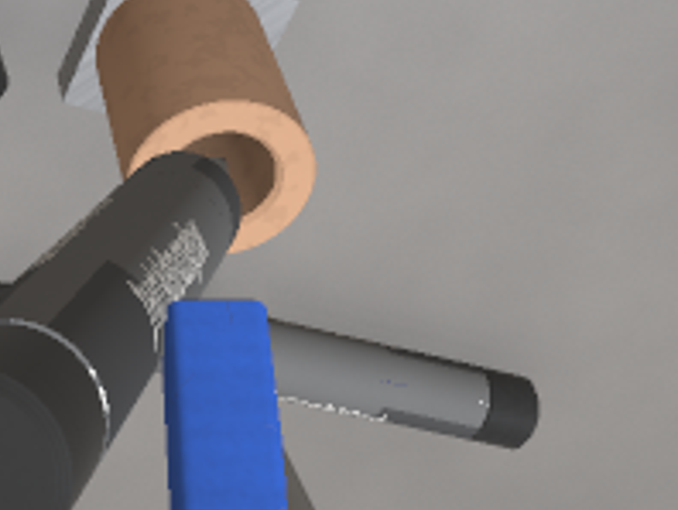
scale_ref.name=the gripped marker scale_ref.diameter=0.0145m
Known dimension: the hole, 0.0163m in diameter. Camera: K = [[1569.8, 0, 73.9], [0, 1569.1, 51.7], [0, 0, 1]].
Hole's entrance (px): (222, 182)
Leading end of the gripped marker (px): (221, 161)
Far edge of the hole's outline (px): (235, 223)
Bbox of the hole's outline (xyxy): [166, 136, 277, 226]
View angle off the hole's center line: 38.8°
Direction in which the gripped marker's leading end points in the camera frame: [0.23, -0.10, 0.97]
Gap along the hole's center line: 1.1 mm
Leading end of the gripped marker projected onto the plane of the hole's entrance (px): (219, 157)
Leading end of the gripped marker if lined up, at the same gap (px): (223, 186)
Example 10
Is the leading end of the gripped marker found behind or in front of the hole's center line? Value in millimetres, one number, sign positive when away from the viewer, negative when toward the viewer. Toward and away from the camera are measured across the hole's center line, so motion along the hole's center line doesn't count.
-4.5
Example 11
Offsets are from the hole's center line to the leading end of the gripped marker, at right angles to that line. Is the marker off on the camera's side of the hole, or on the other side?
the camera's side
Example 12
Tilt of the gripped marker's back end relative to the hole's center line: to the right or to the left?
Left
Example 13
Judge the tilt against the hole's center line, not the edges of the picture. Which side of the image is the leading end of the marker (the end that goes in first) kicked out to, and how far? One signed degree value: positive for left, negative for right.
-10.8°
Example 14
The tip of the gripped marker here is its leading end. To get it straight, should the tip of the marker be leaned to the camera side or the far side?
Lean it 31.1° to the camera side.
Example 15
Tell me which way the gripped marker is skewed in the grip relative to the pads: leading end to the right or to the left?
Right
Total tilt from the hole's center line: 32.7°
